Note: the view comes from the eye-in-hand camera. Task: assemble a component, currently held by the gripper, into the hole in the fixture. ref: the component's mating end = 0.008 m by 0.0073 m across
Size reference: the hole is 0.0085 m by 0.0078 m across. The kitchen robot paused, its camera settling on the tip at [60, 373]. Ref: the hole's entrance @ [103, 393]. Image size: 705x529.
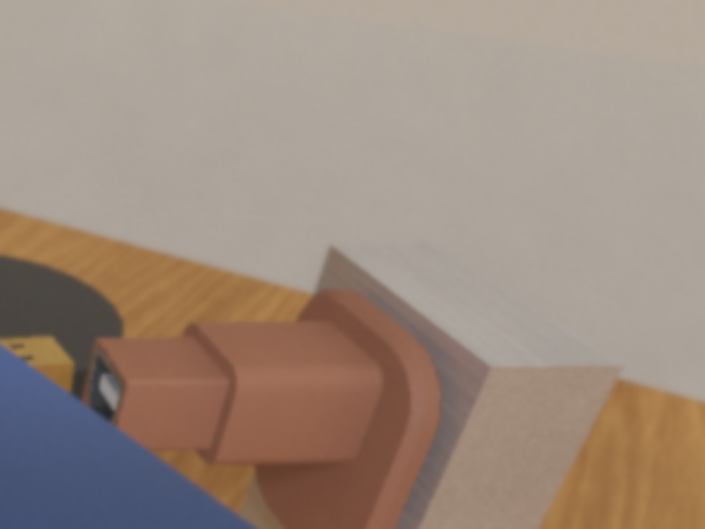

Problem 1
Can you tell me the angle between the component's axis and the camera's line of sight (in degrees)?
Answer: 68 deg

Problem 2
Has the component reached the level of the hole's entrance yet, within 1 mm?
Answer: no

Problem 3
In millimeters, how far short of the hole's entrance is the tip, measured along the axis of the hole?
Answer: 5.3 mm

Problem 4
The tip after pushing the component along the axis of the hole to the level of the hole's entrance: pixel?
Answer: [99, 373]

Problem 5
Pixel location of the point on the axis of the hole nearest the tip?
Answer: [63, 394]

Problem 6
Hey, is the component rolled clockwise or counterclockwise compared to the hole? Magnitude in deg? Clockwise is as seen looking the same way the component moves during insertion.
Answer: counterclockwise, 4 deg

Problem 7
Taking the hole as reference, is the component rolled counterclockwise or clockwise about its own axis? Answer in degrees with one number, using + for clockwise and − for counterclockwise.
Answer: -4

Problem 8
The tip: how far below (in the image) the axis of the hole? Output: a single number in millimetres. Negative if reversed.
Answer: -2.8

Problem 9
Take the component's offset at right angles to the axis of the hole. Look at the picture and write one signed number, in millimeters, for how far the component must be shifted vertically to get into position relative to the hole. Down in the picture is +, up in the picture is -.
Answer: +2.8 mm

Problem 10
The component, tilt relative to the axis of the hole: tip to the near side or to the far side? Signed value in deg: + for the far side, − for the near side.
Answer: 2
